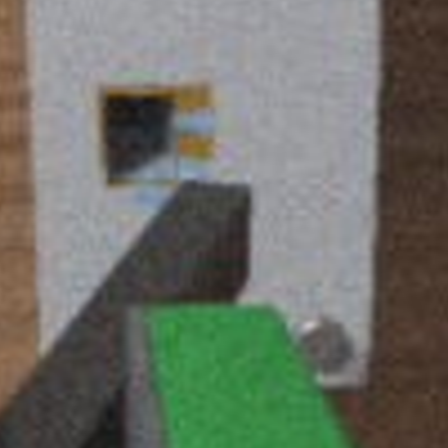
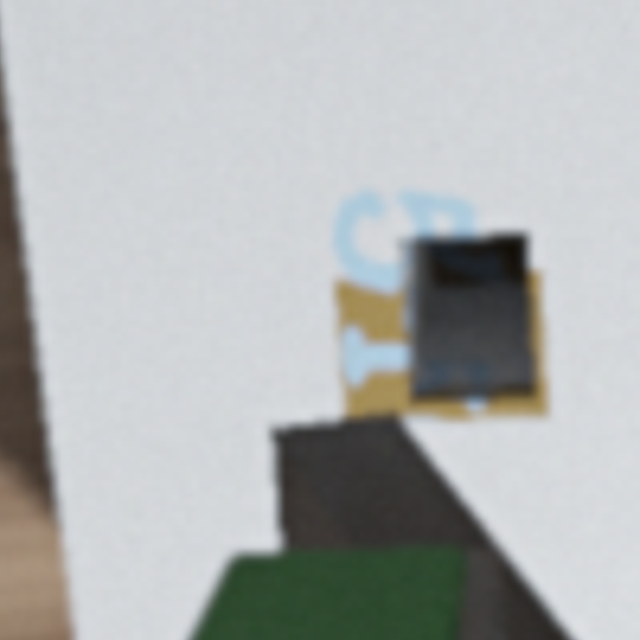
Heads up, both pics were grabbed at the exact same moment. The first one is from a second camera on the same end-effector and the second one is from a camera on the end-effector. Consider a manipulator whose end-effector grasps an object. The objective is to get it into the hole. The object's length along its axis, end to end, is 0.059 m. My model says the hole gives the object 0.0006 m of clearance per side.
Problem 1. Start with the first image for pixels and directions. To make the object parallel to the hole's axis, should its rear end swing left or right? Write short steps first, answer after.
Tip at (216, 229)
30 mm back along its center line: (126, 363)
If it were straight, that would be at (256, 368)
The difference has a component of 125.5 px left
At about 13.77 px/mm, that's 125.5 / 13.77 = 9.1 mm
Its rear end leans asin(9.1 / 30) = 18° that way, so its tip points right
So: Right
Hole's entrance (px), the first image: (140, 140)
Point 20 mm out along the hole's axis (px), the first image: (152, 202)
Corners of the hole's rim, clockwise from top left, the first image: (102, 95), (175, 93), (176, 185), (105, 187)
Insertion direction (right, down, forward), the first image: [0.03, -0.46, 0.89]
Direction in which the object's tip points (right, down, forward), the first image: [0.34, -0.44, 0.83]
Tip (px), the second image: (338, 504)
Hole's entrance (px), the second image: (468, 318)
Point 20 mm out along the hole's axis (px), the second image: (450, 442)
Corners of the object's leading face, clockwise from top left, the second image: (269, 426), (395, 410), (404, 579), (281, 596)
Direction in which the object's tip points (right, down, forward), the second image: [-0.28, -0.43, 0.86]
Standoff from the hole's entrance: 28.0 mm
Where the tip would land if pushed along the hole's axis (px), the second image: (378, 323)
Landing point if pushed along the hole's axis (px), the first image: (189, 138)
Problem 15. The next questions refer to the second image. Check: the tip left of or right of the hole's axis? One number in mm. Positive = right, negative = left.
-4.9
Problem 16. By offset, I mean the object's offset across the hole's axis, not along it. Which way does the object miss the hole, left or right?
left
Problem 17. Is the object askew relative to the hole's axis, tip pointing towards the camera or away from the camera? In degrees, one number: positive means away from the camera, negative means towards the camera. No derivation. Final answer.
4
